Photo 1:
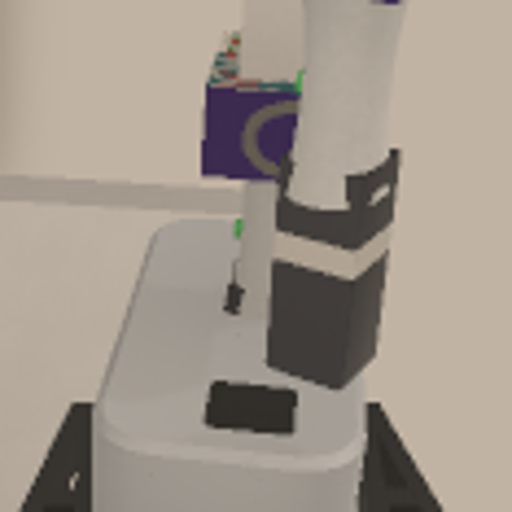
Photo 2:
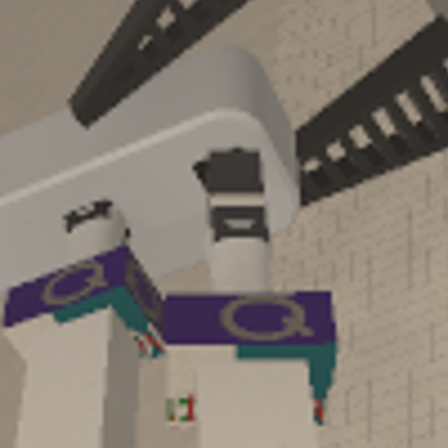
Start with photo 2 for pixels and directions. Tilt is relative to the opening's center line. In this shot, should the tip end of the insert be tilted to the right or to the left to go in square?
It should be tilted to the right.

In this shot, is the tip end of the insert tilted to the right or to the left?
It's tilted to the left.

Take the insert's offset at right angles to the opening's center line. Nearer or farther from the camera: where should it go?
farther

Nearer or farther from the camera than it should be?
nearer

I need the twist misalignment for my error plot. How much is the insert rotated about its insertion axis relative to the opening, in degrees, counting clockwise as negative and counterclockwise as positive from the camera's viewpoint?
-26°
